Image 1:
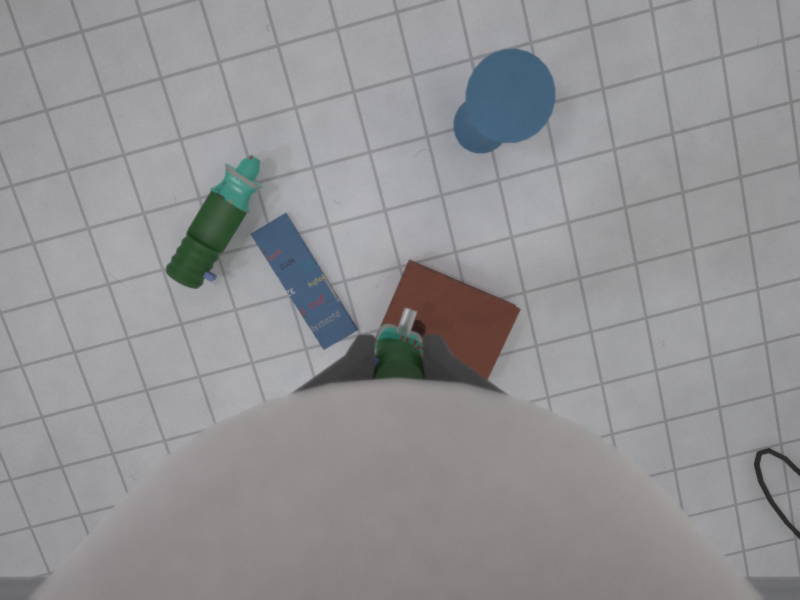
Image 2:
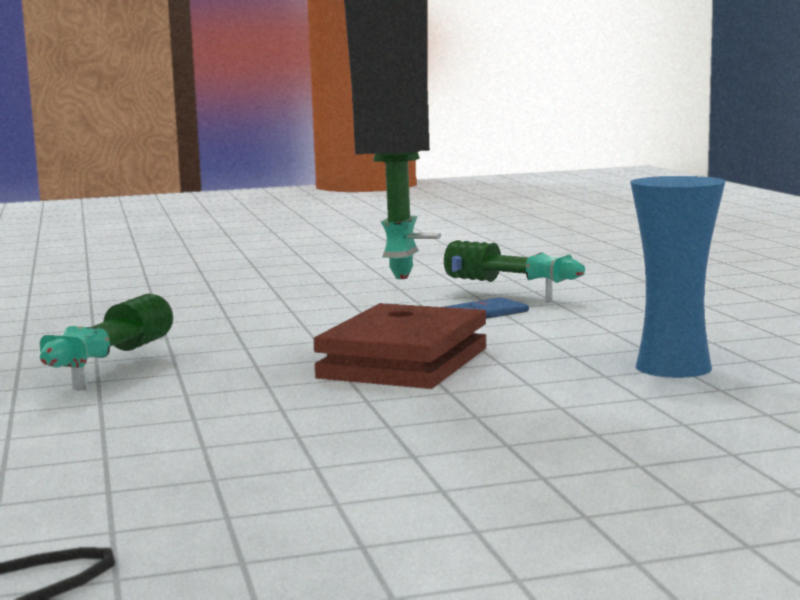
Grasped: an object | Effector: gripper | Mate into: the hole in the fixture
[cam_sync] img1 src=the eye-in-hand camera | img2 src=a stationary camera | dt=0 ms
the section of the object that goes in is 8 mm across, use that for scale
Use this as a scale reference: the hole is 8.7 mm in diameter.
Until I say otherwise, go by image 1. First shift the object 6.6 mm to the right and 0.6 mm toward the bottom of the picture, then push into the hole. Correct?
Yes. It's already straight, so go ahead.
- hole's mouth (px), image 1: [415, 330]
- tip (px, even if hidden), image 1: [399, 334]
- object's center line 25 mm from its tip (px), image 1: [399, 351]
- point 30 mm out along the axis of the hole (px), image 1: [418, 348]
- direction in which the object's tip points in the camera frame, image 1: [0.00, -0.18, 0.98]
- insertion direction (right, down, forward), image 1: [-0.01, -0.17, 0.99]
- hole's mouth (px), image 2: [400, 313]
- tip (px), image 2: [401, 278]
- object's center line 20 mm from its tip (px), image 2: [399, 218]
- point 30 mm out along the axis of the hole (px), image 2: [398, 223]
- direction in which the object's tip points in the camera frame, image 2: [0.04, 0.98, 0.21]
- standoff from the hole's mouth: 10.5 mm
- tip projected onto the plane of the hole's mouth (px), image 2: [402, 309]
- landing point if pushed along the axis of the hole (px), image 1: [399, 328]
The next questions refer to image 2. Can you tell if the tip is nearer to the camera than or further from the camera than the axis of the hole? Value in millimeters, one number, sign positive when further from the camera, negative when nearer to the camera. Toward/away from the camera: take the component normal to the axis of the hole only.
6.6
